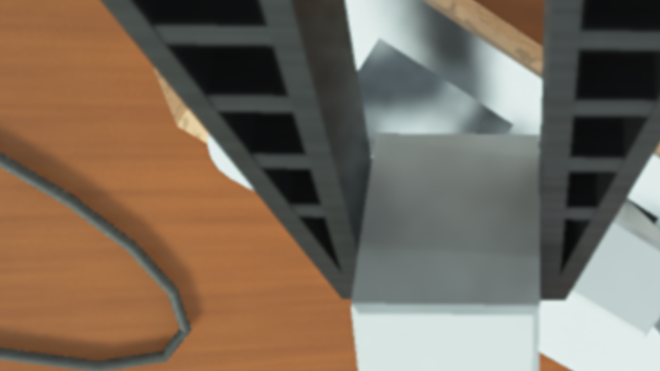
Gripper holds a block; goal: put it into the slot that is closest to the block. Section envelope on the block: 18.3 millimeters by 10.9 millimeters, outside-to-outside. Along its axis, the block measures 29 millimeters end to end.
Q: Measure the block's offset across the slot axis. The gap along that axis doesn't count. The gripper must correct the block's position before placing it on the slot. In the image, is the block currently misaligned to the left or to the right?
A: To the right

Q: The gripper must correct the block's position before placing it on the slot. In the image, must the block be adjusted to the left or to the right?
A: To the left

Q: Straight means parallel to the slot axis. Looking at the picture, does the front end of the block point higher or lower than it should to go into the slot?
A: higher

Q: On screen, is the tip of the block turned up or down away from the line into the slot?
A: up

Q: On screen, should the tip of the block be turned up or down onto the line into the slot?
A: down

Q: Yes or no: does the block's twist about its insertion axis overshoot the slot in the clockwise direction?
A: No

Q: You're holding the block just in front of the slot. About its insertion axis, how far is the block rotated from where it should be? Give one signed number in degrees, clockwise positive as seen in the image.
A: -37°

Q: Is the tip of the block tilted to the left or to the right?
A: The tip is tilted to the right.

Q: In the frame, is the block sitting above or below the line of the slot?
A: Below
